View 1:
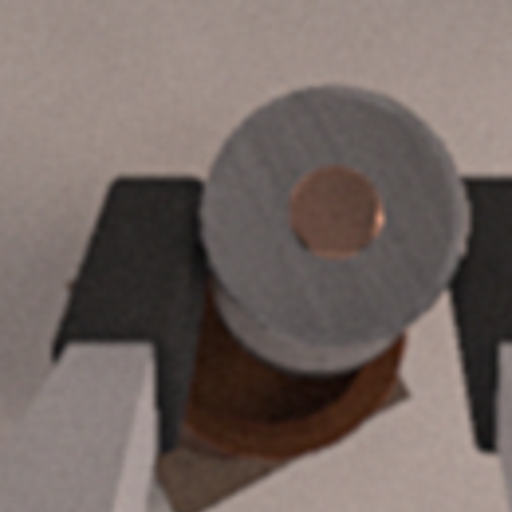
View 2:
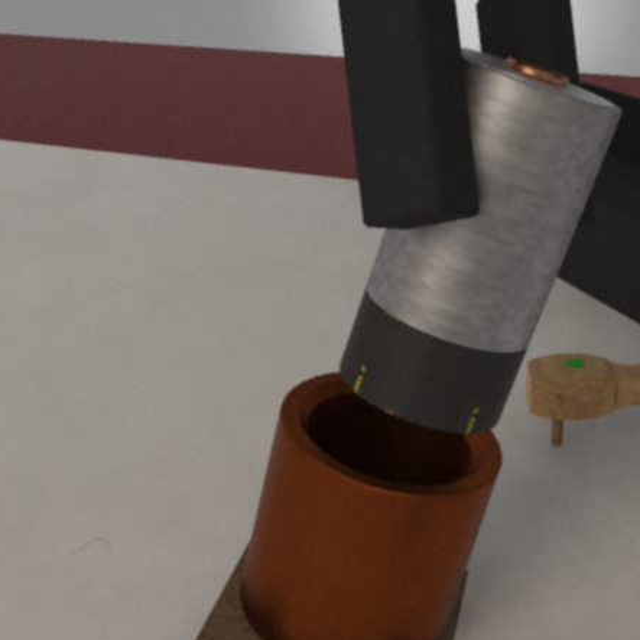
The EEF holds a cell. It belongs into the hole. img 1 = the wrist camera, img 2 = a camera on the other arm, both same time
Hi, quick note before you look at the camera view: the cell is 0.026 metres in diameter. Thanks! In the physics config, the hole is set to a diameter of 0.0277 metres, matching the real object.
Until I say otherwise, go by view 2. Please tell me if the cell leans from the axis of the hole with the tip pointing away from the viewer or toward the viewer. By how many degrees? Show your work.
If it were straight, the cell would be seen about 62° from end-on
It's seen about 69° from end-on
Its rear end leans 69 - 62 = 7° away from the viewer, so its tip points toward the viewer
Answer: 7° toward
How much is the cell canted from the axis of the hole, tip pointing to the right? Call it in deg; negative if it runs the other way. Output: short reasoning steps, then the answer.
Tip at x=419, y=392
50 mm back along its center line: x=535, y=76
If it were straight, that would be at x=511, y=74
The difference has a component of 23.9 px to the right
At about 7.35 px/mm, that's 23.9 / 7.35 = 3.3 mm
Its rear end leans asin(3.3 / 50) = 4° that way, so its tip points to the left
Answer: -4
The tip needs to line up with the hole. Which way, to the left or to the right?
Left
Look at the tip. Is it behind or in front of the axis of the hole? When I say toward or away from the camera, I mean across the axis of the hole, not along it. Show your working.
Tip at x=419, y=392, hole at x=393, y=428
Gap along the axis ≈ 10.5 mm
Pushed straight in, it lands at x=402, y=448
Its miss has a component of 16.6 px toward the viewer
Scale that way ≈ 3.18 px/mm
Offset = 16.6 / 3.18 = 5.2 mm
Answer: In front
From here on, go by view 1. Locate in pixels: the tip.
x=313, y=275
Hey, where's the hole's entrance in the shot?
x=275, y=318
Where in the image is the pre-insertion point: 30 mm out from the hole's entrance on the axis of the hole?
x=314, y=294
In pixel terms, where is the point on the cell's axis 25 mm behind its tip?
x=322, y=248
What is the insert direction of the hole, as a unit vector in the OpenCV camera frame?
[-0.18, 0.25, 0.95]
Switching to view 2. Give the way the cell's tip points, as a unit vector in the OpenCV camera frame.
[-0.33, 0.88, 0.34]
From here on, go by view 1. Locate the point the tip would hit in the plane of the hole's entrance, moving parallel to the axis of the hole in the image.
x=299, y=284
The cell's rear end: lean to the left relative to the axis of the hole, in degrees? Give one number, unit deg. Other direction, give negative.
8
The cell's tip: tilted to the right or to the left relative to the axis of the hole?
Right
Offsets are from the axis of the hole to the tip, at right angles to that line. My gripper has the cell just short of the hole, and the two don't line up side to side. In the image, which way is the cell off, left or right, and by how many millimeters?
Right, 3.3 mm
